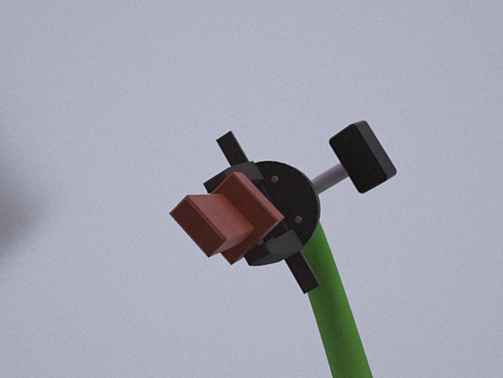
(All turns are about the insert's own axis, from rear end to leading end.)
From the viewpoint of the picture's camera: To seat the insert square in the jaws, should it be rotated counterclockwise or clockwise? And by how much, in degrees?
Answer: Clockwise, 13 deg
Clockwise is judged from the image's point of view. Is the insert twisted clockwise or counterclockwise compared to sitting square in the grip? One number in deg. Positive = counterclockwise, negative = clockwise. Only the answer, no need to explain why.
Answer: +13
